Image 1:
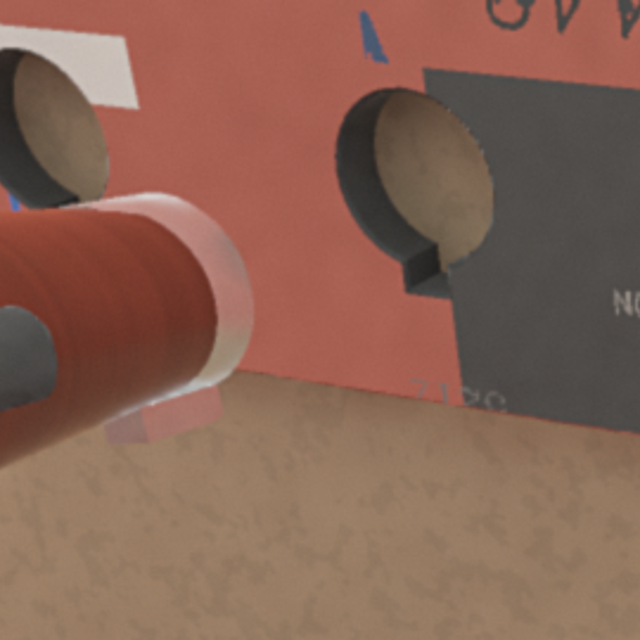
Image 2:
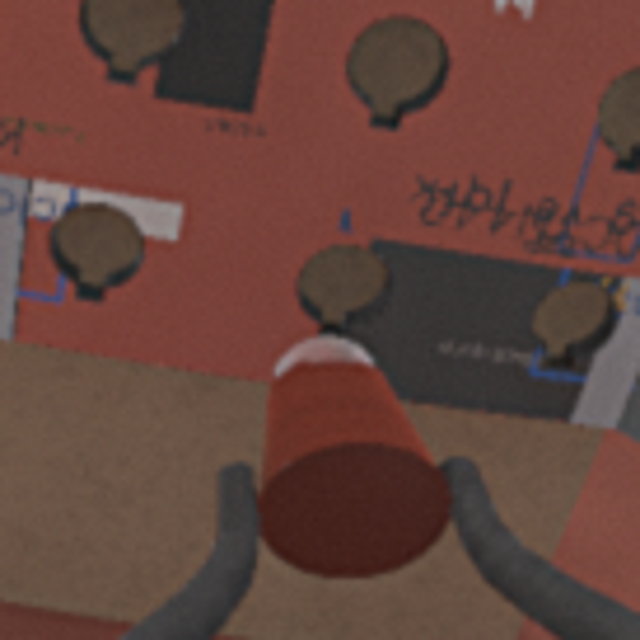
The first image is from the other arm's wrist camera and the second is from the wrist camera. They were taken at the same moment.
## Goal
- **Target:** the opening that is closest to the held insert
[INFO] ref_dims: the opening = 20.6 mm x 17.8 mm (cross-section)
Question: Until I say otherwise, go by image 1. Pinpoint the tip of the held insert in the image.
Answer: [176, 291]
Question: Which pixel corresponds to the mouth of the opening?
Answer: [413, 181]
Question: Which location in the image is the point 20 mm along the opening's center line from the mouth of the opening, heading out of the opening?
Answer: [293, 238]
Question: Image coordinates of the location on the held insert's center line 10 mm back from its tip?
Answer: [96, 310]
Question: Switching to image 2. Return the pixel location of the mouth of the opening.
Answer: [344, 287]
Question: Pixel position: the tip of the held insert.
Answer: [324, 382]
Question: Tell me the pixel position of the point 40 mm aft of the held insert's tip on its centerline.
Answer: [352, 502]
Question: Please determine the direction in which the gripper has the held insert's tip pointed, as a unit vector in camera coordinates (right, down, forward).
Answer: [0.00, -0.23, 0.97]
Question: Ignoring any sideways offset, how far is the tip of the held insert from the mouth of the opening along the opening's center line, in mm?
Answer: 30.4 mm
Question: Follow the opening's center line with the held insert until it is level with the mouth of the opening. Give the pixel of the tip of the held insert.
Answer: [314, 294]
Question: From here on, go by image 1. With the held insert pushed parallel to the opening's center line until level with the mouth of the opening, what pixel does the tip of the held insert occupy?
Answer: [372, 200]
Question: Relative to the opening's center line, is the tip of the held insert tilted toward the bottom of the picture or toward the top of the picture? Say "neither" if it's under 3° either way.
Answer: Down
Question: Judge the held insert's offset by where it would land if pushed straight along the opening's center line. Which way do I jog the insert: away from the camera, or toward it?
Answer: toward
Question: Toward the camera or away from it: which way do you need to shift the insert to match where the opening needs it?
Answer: Toward
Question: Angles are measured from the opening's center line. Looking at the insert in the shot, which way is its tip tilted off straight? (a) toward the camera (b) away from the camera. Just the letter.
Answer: b
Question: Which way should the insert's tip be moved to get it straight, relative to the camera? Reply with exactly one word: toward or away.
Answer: toward
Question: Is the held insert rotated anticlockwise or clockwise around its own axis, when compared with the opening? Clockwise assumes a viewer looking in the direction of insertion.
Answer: Anticlockwise
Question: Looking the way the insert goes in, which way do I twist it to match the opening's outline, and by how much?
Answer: Clockwise, 10°
